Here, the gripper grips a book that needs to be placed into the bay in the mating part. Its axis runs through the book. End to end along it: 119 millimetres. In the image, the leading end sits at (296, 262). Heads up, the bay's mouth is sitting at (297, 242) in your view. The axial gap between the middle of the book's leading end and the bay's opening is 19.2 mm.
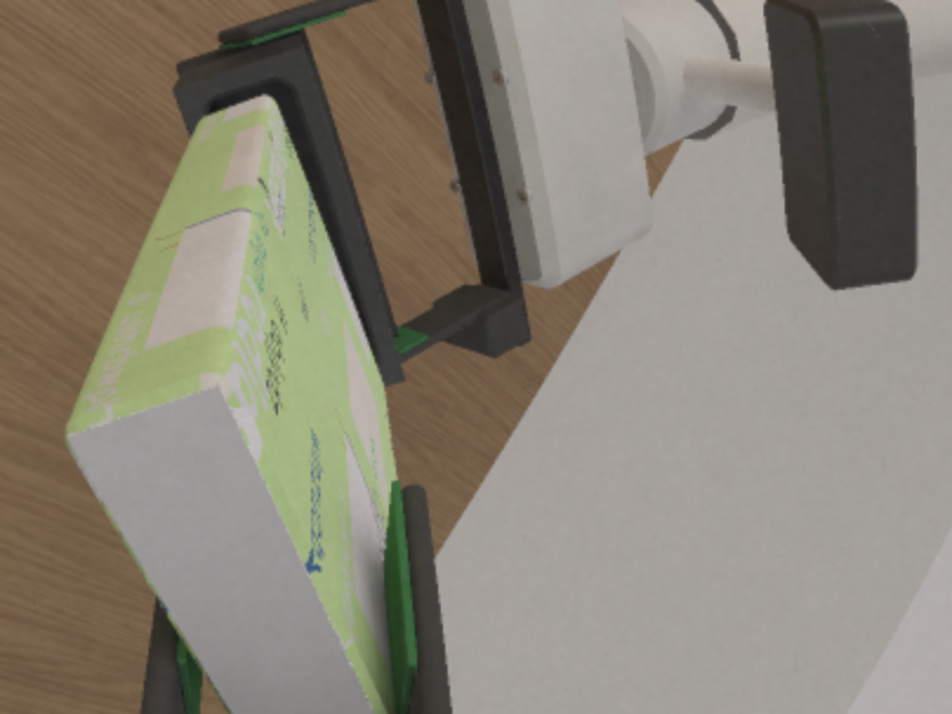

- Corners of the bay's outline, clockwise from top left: (203, 104), (287, 77), (380, 369), (305, 390)
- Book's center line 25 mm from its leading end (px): (295, 311)
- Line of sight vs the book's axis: 21.4°
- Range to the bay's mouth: 22.0 cm
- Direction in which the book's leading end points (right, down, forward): [0.01, -0.57, 0.82]
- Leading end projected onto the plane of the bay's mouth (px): (294, 233)

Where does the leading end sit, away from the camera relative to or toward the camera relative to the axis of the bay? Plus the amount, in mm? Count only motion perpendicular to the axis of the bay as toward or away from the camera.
2.3 mm toward

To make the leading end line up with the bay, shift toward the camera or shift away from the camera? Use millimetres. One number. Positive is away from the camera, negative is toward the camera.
2.3

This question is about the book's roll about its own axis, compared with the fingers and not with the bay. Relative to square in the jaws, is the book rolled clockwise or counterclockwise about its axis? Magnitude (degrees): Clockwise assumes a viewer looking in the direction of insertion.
20.7° counterclockwise

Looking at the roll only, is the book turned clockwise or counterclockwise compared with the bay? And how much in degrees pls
2.9° counterclockwise

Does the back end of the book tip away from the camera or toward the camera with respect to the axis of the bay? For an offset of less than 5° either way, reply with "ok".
ok

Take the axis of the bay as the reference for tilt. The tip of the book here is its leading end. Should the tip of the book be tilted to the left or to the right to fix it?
The tip should be tilted to the left.

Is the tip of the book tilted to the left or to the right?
The tip is tilted to the right.
